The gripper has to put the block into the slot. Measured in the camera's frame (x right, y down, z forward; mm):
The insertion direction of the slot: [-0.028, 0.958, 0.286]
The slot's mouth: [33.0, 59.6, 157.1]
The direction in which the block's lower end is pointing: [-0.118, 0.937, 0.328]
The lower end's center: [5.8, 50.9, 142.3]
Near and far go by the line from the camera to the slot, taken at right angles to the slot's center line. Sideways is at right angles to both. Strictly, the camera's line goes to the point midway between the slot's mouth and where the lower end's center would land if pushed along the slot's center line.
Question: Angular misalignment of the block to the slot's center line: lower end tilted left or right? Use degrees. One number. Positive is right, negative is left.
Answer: -6
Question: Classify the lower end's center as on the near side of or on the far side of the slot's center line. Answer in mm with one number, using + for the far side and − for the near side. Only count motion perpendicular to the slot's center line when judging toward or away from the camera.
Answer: -16
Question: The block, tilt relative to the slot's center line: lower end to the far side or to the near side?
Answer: Far side
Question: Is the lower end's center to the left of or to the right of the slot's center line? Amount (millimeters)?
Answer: 25 mm left
